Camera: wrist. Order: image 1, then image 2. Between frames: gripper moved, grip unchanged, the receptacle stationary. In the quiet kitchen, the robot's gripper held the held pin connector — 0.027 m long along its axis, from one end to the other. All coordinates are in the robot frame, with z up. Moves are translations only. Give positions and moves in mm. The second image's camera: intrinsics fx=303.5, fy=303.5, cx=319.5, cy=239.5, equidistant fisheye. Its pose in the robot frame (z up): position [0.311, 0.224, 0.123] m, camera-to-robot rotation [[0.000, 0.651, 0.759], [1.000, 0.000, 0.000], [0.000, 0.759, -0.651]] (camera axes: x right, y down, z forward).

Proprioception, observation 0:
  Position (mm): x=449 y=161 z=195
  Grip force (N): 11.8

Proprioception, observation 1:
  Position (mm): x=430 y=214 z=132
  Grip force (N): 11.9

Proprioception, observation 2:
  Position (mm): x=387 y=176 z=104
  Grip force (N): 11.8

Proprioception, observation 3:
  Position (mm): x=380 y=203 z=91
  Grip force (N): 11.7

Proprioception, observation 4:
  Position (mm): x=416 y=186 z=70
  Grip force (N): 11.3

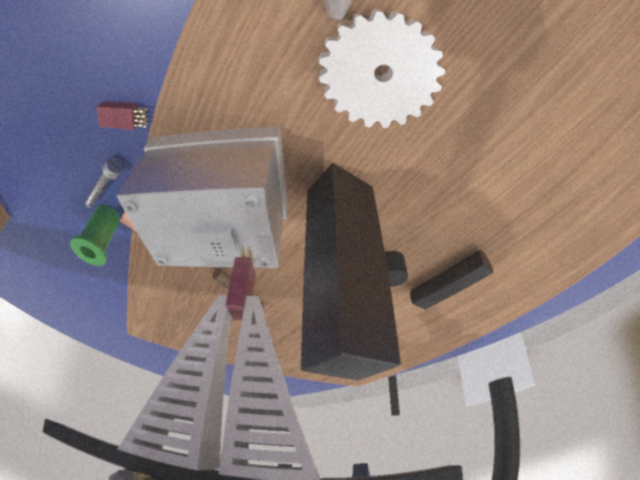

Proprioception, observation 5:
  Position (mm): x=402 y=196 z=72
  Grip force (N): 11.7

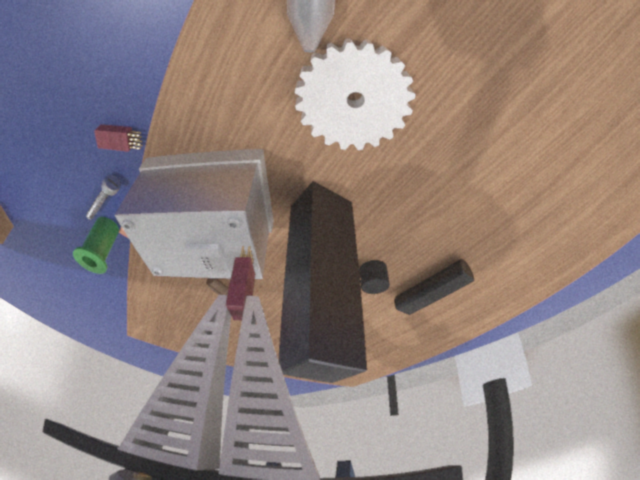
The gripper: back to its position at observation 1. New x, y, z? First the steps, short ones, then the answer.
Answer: Now at x=402 y=196 z=72
Move by x=28 y=18 z=60
x: 402 + 28 = 430
y: 196 + 18 = 214
z: 72 + 60 = 132
Final answer: x=430 y=214 z=132

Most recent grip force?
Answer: 11.7 N

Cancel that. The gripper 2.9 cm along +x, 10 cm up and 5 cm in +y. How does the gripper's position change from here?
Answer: x=29 y=50 z=100
